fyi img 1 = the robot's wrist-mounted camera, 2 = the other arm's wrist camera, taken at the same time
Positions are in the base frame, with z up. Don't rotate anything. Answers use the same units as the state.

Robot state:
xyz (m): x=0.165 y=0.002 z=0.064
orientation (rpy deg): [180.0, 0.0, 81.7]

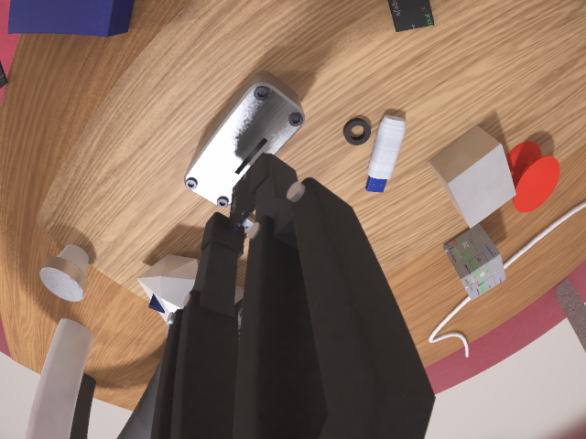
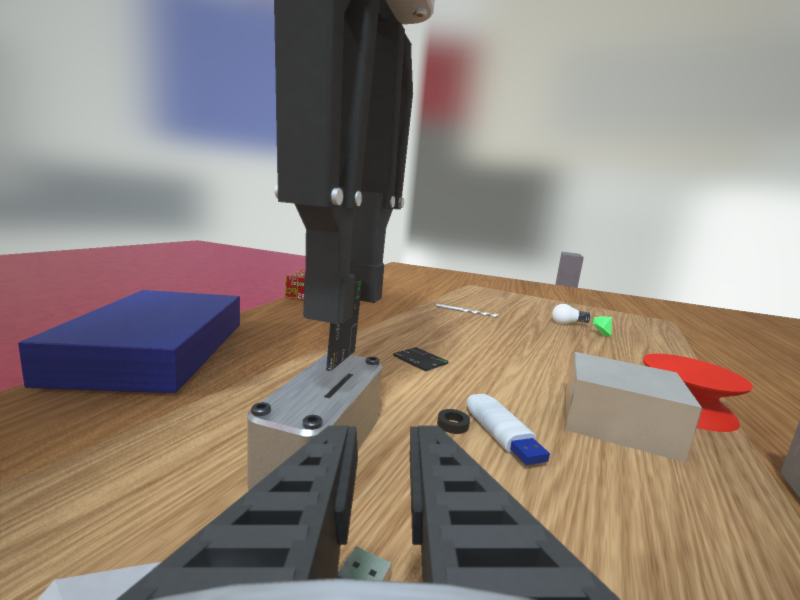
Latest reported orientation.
[180.0, 0.0, 81.7]
